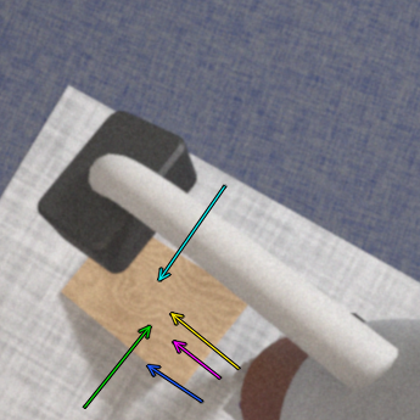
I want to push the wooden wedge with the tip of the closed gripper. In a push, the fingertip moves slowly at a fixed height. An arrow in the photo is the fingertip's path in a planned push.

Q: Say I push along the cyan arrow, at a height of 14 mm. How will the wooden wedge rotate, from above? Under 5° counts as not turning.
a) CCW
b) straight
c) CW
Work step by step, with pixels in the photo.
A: The push goes from [224, 186] to [159, 279].
In the photo, it goes mostly down.
The center of mass is at [162, 309].
The push's line passes left of the center of mass.
Pushing down, left of the center of mass, turns it counterclockwise.
Answer: a
